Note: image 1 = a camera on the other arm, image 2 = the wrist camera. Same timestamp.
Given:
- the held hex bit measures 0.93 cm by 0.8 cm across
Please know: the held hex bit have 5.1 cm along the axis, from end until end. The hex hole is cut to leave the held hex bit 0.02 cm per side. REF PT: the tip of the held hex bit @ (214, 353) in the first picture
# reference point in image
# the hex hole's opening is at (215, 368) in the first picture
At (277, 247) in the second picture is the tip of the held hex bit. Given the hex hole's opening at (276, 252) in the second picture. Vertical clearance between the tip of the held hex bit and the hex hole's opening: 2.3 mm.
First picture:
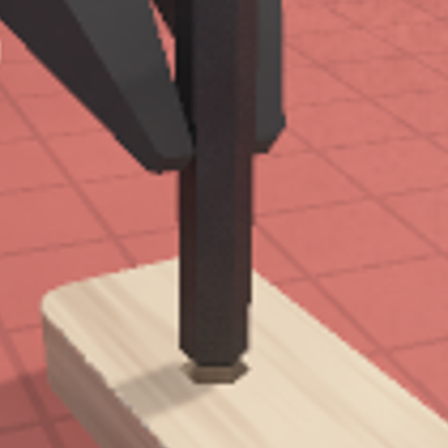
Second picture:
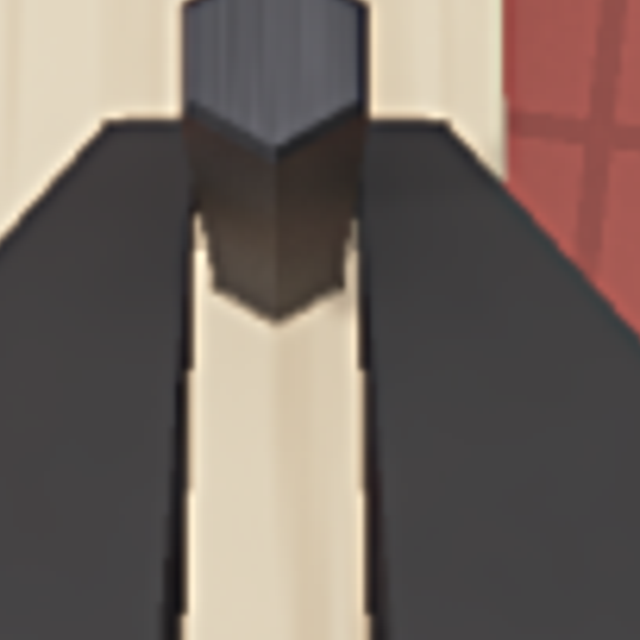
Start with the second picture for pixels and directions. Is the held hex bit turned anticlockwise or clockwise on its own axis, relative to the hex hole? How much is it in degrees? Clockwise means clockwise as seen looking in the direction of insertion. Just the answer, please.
0 degrees
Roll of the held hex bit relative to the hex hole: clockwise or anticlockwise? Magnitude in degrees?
0 degrees
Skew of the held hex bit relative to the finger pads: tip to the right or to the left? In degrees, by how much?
0 degrees
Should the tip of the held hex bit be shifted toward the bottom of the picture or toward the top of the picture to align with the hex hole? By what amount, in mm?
Up, 0.1 mm
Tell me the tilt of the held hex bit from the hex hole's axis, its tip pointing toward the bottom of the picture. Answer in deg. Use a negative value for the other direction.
0
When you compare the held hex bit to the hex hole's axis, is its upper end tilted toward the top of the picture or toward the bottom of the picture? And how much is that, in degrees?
0 degrees
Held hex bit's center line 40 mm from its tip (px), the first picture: (216, 44)
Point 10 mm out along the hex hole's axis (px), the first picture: (215, 302)
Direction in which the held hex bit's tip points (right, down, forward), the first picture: [-0.03, 0.79, 0.62]
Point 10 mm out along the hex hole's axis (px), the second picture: (276, 226)
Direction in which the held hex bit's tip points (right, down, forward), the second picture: [0.00, 0.20, 0.98]
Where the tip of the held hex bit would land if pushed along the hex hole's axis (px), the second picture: (277, 253)
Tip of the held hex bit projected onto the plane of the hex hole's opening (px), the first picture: (214, 367)
